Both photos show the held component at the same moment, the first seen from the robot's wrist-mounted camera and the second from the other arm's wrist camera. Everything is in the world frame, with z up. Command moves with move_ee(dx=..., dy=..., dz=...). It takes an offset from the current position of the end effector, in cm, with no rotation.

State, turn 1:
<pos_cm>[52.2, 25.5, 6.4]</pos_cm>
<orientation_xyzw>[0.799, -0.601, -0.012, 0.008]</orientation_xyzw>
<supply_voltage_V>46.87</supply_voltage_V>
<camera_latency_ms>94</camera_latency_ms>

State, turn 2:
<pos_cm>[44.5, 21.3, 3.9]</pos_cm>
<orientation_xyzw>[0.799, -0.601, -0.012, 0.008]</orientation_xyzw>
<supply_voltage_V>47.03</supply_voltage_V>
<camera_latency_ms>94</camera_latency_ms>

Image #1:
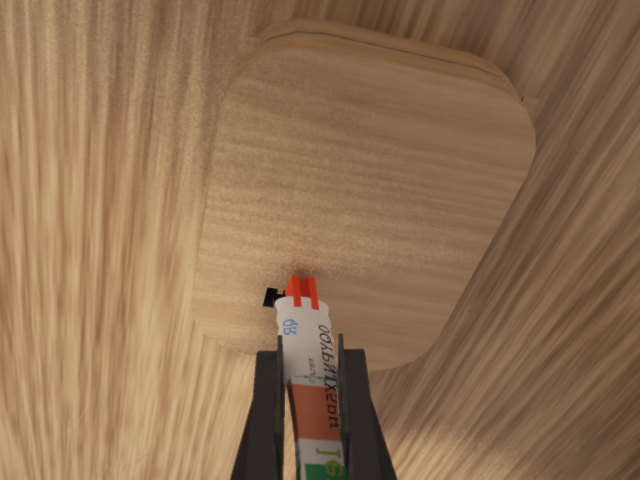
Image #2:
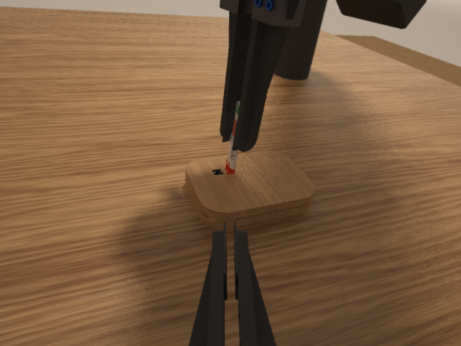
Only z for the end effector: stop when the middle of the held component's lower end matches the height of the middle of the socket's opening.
move_ee(dx=0.0, dy=0.0, dz=-0.1)
